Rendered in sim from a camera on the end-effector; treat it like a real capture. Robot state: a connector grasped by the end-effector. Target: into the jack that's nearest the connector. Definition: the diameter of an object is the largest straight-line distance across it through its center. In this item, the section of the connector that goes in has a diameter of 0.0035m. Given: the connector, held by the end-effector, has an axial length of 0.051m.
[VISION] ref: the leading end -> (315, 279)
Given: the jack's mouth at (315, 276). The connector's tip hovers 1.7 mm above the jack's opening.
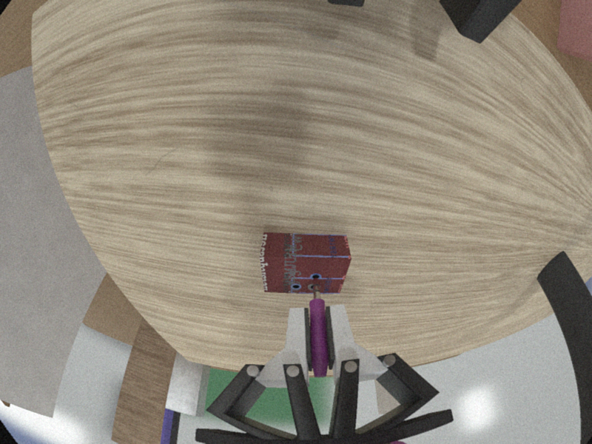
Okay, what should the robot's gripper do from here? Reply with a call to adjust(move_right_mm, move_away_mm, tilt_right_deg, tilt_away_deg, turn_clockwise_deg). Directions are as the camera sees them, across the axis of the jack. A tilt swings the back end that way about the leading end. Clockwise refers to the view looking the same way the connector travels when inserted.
adjust(0.0, 0.0, 0, 0, 0)
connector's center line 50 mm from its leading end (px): (320, 373)
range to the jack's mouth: 12.2 cm
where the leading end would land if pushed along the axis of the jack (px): (315, 276)
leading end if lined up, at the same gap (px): (315, 279)
